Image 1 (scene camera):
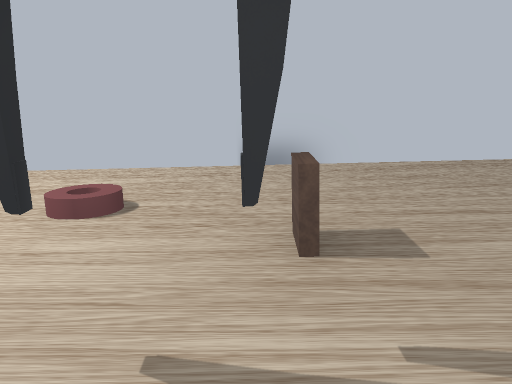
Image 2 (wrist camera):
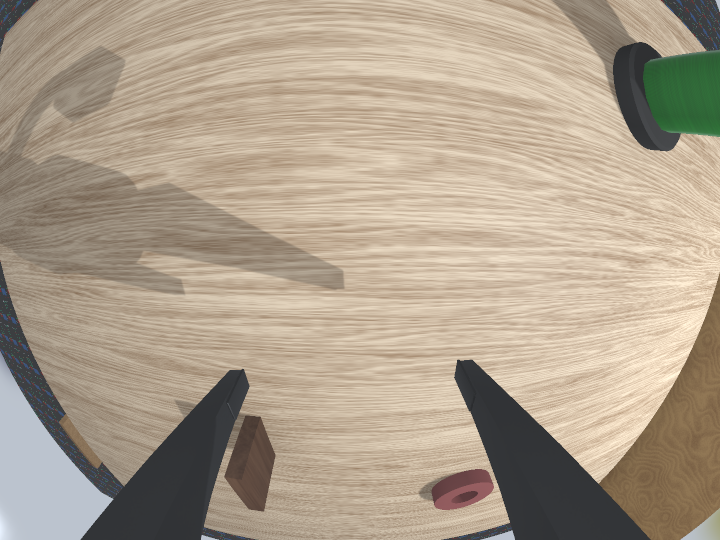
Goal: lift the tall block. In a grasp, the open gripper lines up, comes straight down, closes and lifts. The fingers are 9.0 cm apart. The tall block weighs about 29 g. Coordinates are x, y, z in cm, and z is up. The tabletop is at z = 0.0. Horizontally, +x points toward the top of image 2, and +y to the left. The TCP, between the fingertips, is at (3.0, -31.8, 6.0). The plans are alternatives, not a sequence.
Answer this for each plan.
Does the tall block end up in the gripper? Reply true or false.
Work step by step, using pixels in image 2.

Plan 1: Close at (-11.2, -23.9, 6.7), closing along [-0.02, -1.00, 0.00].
Open fingertips: (200, 497) and (309, 516)
Their height above the table: 6.7 cm
Way in: clear.
Between the pads: nothing. They close 0.5 cm short of it.
Answer: false

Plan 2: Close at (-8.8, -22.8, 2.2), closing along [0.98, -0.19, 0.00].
Open fingertips: (246, 473) and (237, 415)
Their height above the table: 2.2 cm
Way in: clear.
The fingers overlap it by 4.0 cm from their tips.
They meet a corner or a slope.
That's too steep for friction to hold.
Answer: false

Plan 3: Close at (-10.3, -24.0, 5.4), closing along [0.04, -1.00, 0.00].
Open fingertips: (202, 482) and (309, 496)
Their height above the table: 5.4 cm
Way in: clear.
The fingers overlap it by 0.8 cm from their tips.
Width at the pads: 1.3 cm
Once gripped, the pads press on it head-on.
Weight: about 29 g
Center of mass: (253, 464), 0.4 cm horizontally from the middle of where it's gripped
The pads can hold that.
Answer: true

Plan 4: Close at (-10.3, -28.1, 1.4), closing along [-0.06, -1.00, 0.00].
Open fingertips: (257, 450) and (363, 459)
Their height above the table: 1.4 cm
Way in: a finger hits the tall block at (243, 493).
Answer: false

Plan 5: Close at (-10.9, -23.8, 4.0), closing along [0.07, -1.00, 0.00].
Open fingertips: (208, 472) and (309, 483)
Their height above the table: 4.0 cm
Way in: clear.
The fingers overlap it by 2.2 cm from their tips.
Width at the pads: 1.3 cm
Once gripped, the pads press on it head-on.
Weight: about 29 g
Center of mass: (253, 464), 1.1 cm horizontally from the middle of where it's gripped
The pads can hold that.
Answer: true

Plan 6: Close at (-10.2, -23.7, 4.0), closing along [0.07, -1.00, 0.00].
Open fingertips: (204, 467) and (306, 479)
Their height above the table: 4.0 cm
Way in: clear.
The fingers overlap it by 2.2 cm from their tips.
Width at the pads: 1.3 cm
Once gripped, the pads press on it head-on.
Weight: about 29 g
Center of mass: (253, 464), 0.3 cm horizontally from the middle of where it's gripped
The pads can hold that.
Answer: true
